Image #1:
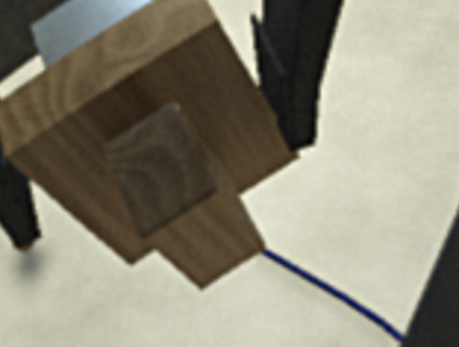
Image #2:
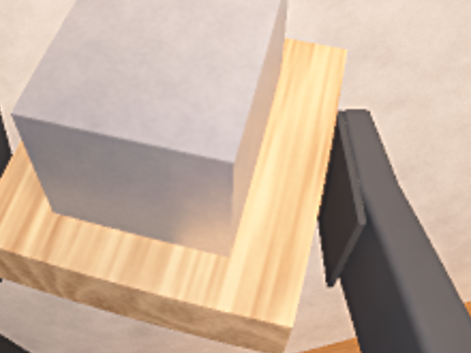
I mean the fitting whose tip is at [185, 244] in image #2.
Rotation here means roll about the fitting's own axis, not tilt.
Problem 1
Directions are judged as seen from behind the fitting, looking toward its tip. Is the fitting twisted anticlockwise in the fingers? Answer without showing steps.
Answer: no

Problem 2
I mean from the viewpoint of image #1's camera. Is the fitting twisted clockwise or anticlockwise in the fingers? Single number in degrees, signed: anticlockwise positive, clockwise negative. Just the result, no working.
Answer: +16.7

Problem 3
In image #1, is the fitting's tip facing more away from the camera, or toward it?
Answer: toward
